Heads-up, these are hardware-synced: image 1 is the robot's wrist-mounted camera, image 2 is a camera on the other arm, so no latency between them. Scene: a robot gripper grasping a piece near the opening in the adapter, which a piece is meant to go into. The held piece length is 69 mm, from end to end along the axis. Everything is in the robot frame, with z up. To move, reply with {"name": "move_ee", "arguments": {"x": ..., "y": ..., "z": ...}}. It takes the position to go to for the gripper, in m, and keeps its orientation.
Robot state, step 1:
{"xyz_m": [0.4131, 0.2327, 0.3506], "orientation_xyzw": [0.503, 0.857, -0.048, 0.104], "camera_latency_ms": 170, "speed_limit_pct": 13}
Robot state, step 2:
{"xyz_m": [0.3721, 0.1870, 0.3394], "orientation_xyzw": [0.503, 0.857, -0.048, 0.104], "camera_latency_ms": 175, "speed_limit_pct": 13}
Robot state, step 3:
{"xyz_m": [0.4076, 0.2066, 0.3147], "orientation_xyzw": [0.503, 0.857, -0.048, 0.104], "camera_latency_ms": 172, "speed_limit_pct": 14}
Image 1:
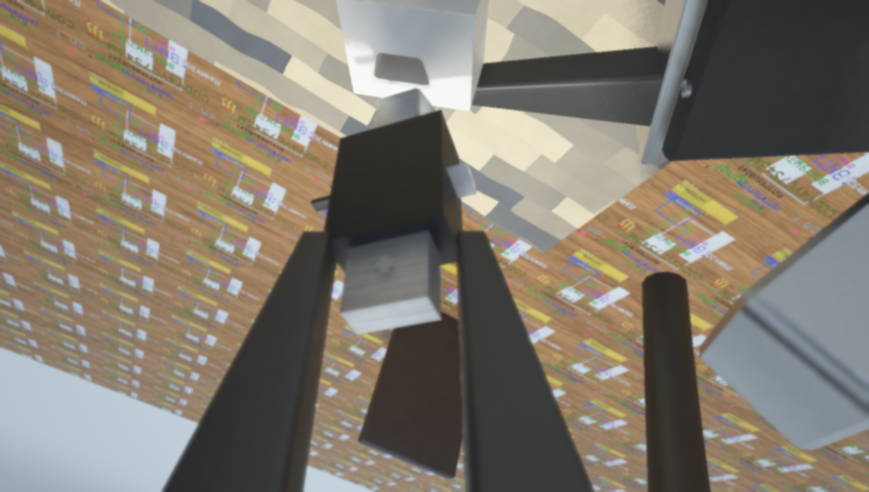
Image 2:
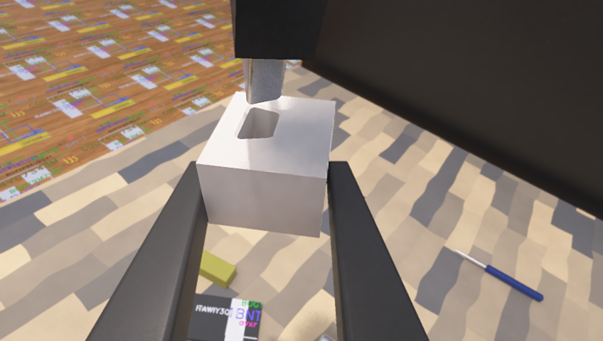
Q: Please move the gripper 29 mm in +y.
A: {"name": "move_ee", "arguments": {"x": 0.4076, "y": 0.2356, "z": 0.3147}}

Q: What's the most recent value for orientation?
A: [0.503, 0.857, -0.048, 0.104]
